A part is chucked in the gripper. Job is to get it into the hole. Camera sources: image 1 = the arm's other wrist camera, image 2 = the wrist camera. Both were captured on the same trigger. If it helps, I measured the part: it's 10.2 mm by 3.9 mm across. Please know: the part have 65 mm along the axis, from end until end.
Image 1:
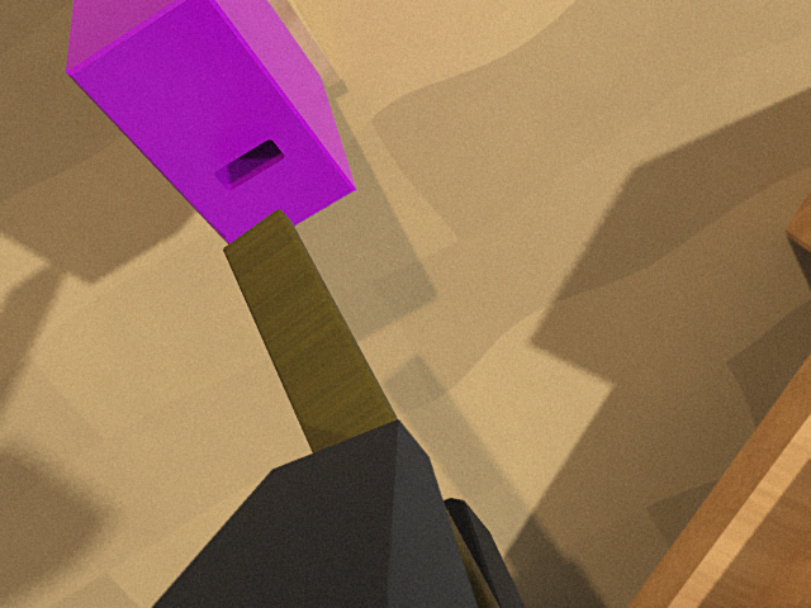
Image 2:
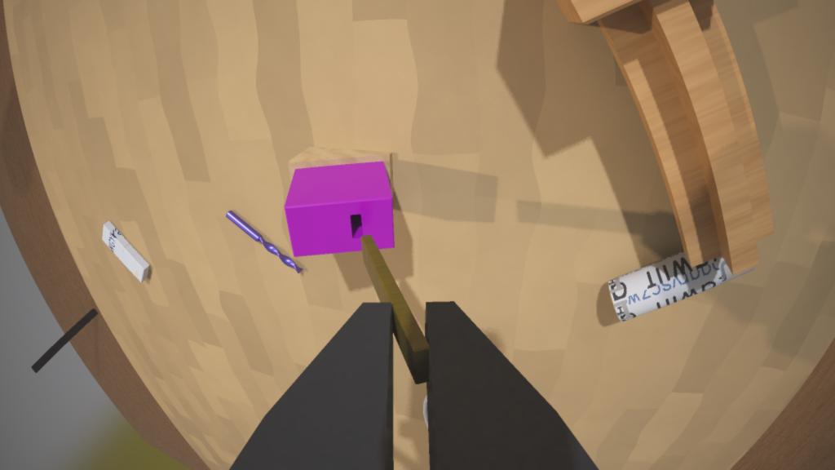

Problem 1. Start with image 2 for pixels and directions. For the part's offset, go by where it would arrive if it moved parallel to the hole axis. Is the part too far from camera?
Yes
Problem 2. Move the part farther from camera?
No
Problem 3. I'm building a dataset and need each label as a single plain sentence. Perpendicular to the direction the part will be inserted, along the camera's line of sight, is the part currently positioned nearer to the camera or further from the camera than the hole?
It is positioned further from the camera.
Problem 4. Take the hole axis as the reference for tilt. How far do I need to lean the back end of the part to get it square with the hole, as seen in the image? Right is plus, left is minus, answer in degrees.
-8°
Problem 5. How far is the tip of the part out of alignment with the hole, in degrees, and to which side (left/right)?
8 degrees, left
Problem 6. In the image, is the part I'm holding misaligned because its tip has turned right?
No
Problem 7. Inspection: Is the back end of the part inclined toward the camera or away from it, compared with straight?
The back end is inclined 8° toward the camera.
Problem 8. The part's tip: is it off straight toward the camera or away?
Away, by 8°.
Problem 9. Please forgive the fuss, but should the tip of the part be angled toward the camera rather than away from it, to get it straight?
Yes
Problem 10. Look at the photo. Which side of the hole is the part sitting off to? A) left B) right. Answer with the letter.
B
